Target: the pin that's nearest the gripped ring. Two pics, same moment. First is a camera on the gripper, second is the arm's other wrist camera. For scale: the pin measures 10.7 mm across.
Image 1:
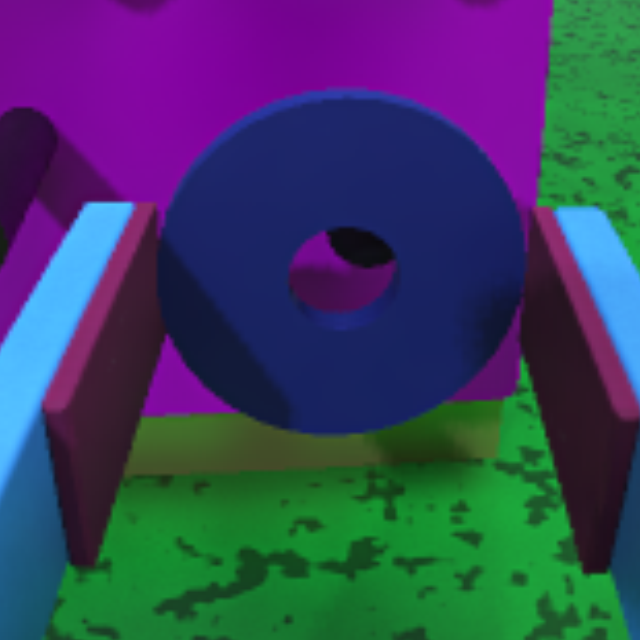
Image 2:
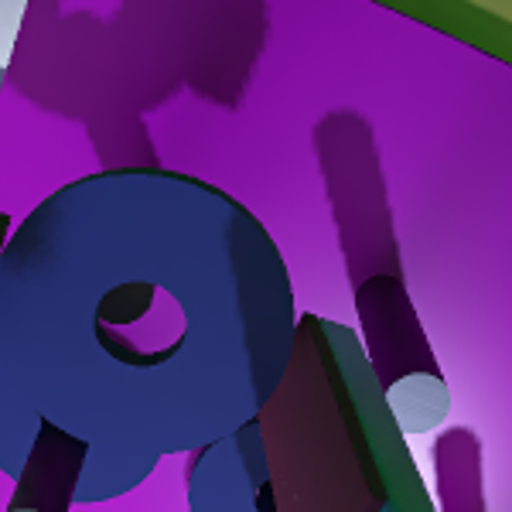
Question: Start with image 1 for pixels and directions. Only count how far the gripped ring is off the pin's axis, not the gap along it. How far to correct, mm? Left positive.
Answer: -5 mm
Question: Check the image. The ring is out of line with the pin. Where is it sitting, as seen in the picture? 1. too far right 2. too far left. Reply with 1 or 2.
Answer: 2
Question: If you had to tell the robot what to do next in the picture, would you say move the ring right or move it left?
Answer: I'd say move it right.
